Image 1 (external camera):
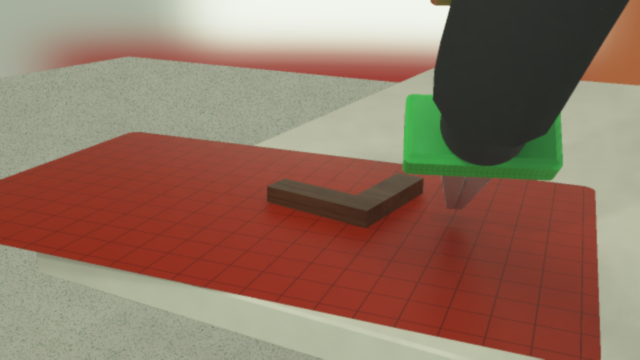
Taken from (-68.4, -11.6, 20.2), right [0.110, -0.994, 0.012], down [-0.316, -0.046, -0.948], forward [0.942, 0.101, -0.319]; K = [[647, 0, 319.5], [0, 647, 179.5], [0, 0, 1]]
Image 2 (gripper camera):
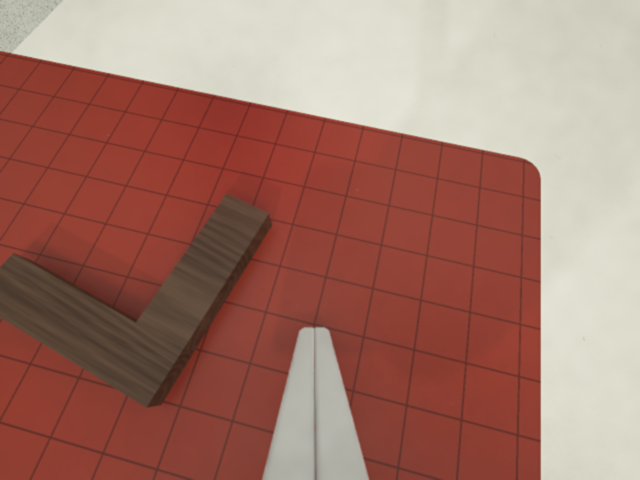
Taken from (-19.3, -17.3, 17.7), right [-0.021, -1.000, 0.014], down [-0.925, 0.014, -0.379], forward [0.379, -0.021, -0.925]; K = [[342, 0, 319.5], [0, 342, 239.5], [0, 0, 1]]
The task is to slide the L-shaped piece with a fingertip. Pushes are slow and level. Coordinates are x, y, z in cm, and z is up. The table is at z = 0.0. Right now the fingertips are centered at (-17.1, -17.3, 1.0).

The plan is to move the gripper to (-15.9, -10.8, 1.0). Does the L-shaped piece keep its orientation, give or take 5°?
Yes.

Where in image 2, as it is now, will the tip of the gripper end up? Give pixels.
(178, 307)

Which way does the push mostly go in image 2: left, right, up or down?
left

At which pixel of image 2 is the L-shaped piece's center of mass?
(141, 300)

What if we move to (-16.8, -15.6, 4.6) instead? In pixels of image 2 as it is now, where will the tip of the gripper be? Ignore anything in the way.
(269, 312)
